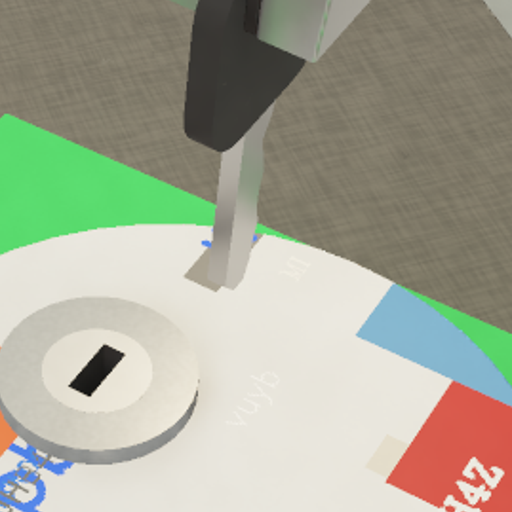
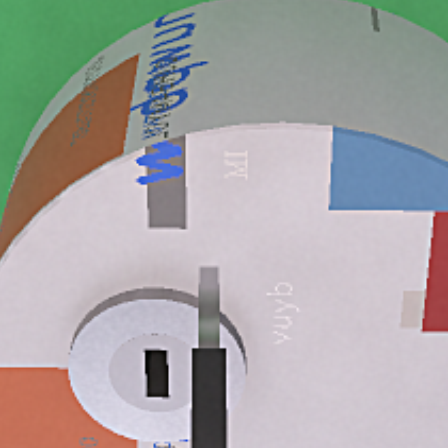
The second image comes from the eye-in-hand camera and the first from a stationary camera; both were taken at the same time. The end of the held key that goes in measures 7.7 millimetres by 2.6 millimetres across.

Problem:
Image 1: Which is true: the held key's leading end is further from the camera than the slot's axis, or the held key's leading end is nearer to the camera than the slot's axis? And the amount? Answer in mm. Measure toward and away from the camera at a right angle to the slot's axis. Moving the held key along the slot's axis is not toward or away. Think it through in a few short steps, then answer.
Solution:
Image 1: tip at x=229, y=280, slot at x=97, y=370
Image 2: tip at x=209, y=274, slot at x=156, y=373
Let g be the gap along the axis, d the offset away from image 1's camera, and s the offset to the right in image 1
s ≈ 15.8 mm
In image 1 it looks 11.6 mm out along the axis: 0.65 g + 0.76 d - 0.04 s = 11.6
In image 2 it looks -13.6 mm out along the axis: 0.59 g - 0.66 d - 0.47 s = -13.6
Solving: g = 3.9 mm, d = 12.8 mm
So: Further, 12.8 mm

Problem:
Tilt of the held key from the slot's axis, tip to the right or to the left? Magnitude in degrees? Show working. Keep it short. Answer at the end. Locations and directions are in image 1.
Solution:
Tip at x=229, y=280
30 mm back along its center line: x=253, y=104
If it were straight, that would be at x=245, y=99
The difference has a component of 7.1 px to the right
At about 8.81 px/mm, that's 7.1 / 8.81 = 0.8 mm
Its rear end leans asin(0.8 / 30) = 2° that way, so its tip points to the left
So: Left, 2 deg
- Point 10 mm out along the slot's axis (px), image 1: x=97, y=315
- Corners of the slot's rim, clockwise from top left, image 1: x=104, y=343, x=126, y=354, x=89, y=397, x=67, y=386
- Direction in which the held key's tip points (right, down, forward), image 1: [-0.04, 0.66, 0.75]
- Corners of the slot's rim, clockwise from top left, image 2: x=144, y=349, x=167, y=349, x=169, y=397, x=146, y=397
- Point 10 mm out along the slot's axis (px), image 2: x=152, y=417
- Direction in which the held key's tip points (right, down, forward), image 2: [0.00, -0.67, 0.74]
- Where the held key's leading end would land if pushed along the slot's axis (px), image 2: x=210, y=258
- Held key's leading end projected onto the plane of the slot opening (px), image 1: x=227, y=301
